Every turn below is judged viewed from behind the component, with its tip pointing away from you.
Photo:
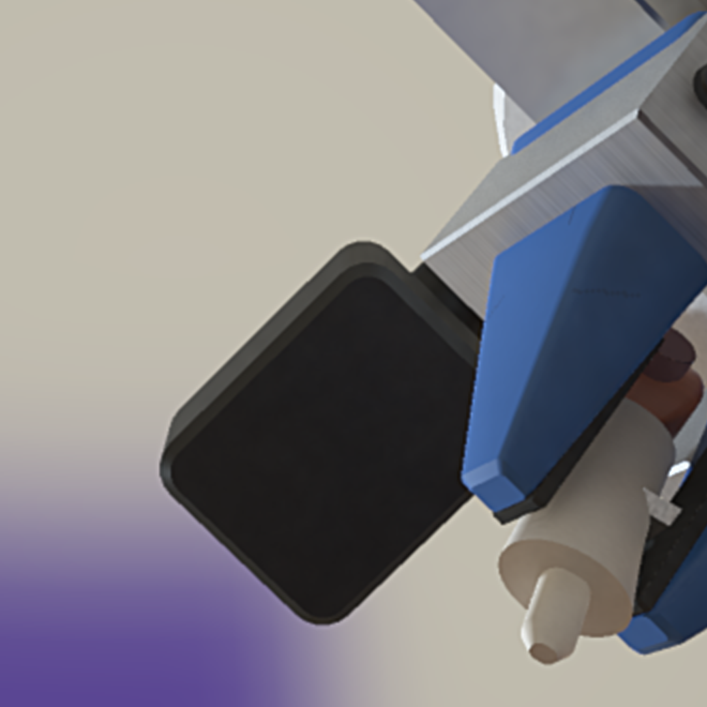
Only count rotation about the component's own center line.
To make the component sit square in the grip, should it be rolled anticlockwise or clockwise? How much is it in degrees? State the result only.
Anticlockwise, 16.7 degrees
